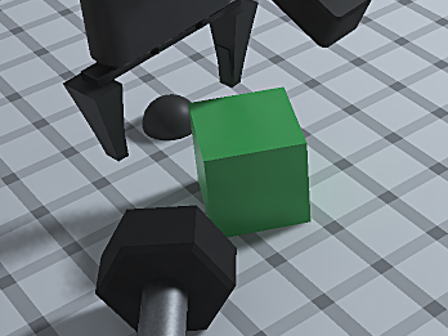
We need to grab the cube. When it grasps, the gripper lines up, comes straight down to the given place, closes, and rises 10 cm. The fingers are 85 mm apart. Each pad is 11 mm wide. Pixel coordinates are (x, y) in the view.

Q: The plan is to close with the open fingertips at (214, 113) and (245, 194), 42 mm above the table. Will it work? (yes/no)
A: yes
